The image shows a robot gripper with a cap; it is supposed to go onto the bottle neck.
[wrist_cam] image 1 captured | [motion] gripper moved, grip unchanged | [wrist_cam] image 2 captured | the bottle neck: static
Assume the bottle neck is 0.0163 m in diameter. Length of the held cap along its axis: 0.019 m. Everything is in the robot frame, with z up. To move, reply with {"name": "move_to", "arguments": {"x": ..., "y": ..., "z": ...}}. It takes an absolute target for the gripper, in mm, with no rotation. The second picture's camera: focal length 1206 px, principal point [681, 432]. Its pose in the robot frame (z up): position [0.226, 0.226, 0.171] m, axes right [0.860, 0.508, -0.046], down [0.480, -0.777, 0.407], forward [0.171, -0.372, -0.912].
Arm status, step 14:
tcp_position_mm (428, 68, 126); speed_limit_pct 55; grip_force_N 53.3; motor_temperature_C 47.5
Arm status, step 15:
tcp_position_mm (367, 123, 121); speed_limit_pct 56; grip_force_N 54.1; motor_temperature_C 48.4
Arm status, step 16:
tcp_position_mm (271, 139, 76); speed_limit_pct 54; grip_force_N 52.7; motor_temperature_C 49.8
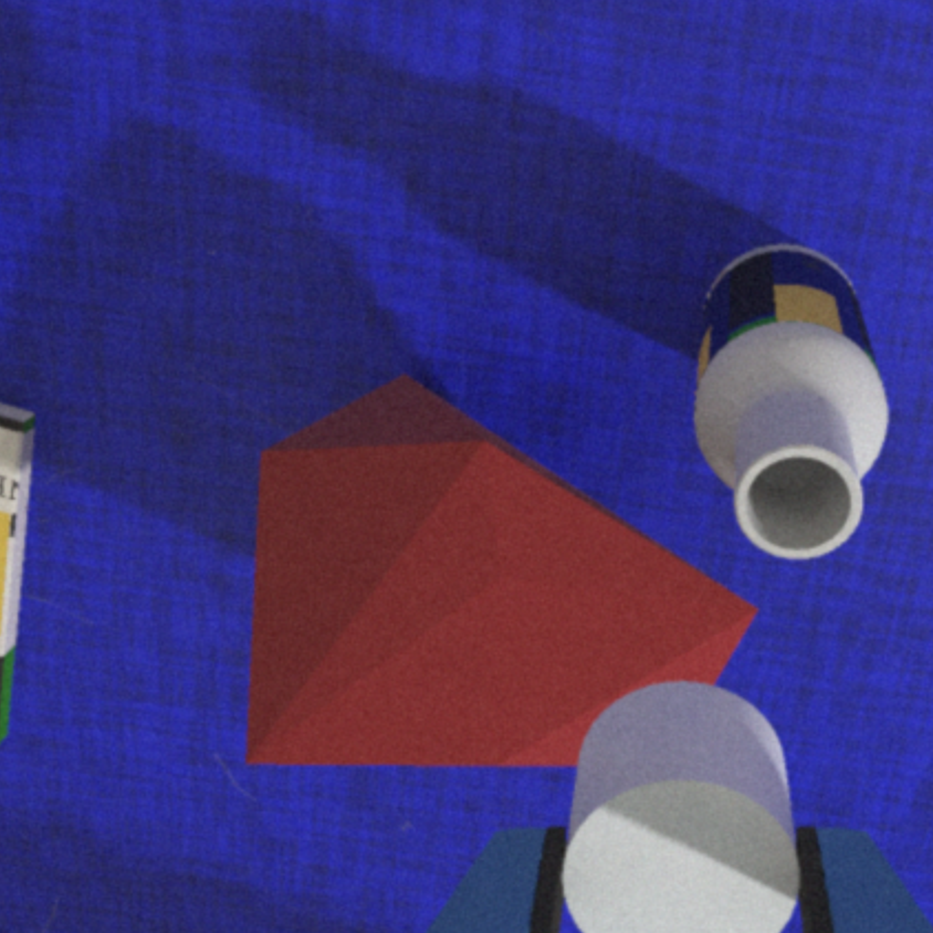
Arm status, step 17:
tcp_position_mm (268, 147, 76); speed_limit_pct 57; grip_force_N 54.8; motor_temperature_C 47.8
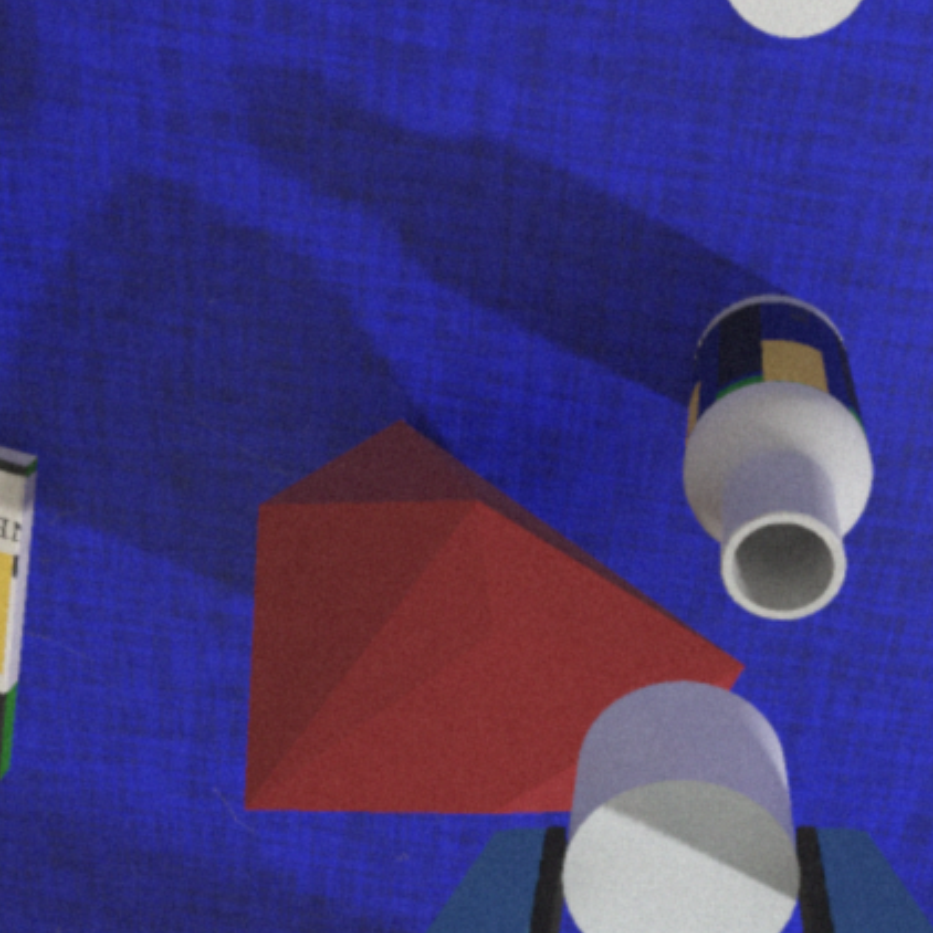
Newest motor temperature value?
47.8 C
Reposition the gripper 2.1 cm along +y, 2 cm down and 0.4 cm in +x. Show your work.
Now at (268, 147, 76)
Move by (4, 21, -20)
x: 268 + 4 = 272
y: 147 + 21 = 168
z: 76 - 20 = 56
Final answer: {"name": "move_to", "arguments": {"x": 272, "y": 168, "z": 56}}
